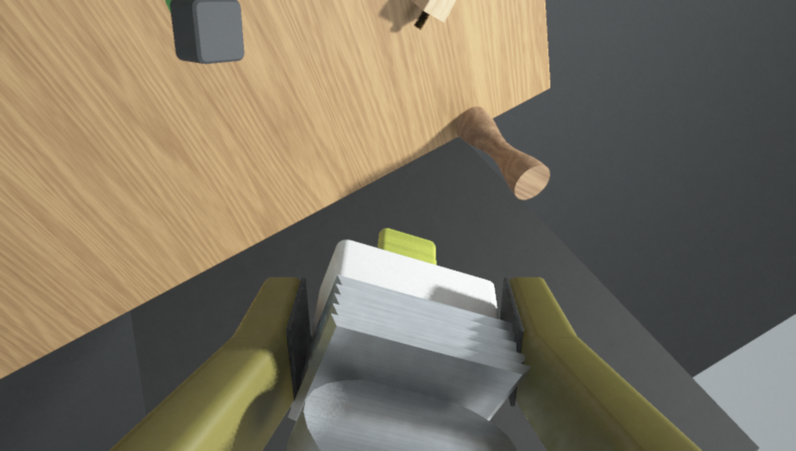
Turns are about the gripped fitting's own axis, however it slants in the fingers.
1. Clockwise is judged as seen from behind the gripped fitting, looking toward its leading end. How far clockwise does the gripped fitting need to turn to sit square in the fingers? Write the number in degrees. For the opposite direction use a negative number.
-20
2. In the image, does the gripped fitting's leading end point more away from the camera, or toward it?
Away
